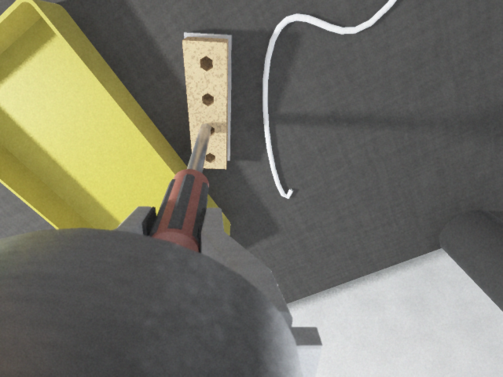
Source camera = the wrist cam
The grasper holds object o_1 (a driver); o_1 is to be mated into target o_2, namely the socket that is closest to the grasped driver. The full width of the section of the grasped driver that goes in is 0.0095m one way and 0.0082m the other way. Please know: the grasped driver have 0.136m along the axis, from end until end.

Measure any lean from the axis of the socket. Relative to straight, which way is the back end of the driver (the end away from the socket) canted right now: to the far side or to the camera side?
Camera side

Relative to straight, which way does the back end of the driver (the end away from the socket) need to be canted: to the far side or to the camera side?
Far side

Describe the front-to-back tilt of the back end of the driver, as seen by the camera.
Leaning toward the camera

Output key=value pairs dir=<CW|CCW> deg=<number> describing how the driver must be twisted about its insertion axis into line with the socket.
dir=CCW deg=14

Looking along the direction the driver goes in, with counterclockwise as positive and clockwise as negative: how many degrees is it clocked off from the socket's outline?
-14°

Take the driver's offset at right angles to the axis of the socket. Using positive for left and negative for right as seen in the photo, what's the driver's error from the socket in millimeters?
+3.2 mm

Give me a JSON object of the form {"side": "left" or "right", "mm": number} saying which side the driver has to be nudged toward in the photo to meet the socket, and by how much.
{"side": "right", "mm": 3.2}

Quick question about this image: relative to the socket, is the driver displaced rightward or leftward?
It's displaced leftward.

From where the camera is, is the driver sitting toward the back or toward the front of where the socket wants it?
front
